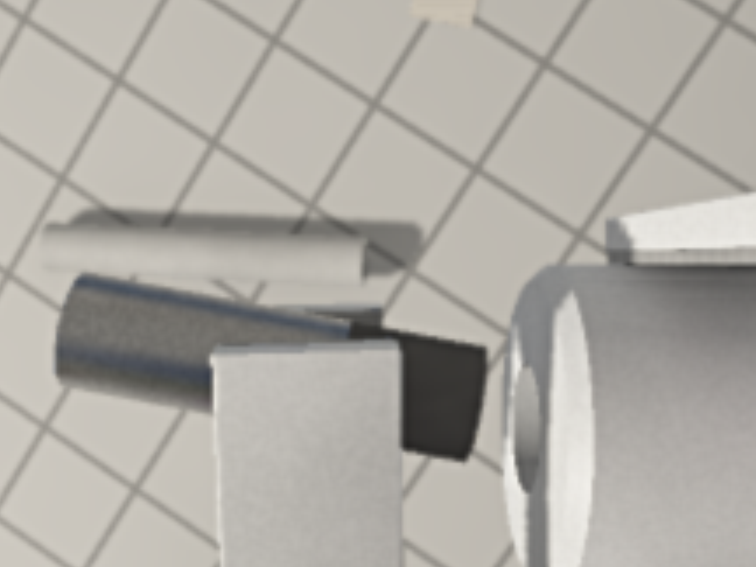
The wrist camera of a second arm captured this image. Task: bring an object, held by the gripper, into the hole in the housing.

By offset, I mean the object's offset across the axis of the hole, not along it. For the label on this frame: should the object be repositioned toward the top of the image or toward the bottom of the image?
Bottom
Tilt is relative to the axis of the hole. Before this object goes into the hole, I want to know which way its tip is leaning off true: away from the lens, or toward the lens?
Toward the lens
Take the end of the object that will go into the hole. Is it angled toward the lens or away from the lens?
Toward the lens
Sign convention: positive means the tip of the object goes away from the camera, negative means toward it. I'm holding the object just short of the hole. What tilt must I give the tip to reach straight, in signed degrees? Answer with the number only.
3
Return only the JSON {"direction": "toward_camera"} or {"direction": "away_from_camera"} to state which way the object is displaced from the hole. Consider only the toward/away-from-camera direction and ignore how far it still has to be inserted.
{"direction": "toward_camera"}
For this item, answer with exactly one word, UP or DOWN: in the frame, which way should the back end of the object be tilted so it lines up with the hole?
DOWN
